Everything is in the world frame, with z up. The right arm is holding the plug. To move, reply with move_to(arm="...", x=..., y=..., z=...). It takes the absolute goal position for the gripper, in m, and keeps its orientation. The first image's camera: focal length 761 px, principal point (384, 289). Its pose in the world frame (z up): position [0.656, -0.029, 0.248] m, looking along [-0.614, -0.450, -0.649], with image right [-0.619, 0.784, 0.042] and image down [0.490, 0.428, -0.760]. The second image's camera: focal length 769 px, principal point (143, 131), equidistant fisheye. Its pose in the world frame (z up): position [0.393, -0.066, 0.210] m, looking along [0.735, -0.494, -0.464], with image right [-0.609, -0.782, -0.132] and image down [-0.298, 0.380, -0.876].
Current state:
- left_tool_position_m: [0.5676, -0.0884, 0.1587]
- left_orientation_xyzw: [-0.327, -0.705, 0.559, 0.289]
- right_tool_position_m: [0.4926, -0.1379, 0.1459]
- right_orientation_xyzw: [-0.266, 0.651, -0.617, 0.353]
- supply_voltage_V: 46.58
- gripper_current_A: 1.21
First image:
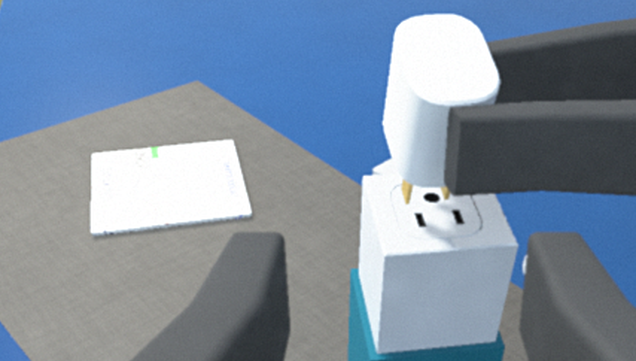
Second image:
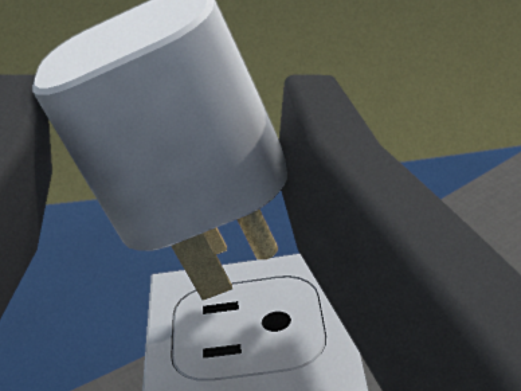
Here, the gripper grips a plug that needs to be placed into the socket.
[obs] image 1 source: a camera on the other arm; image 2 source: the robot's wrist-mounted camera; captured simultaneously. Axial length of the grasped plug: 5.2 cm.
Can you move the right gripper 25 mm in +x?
move_to(arm="right", x=0.5176, y=-0.1379, z=0.1459)
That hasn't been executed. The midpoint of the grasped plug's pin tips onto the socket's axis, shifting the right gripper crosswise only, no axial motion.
move_to(arm="right", x=0.4882, y=-0.1337, z=0.1459)
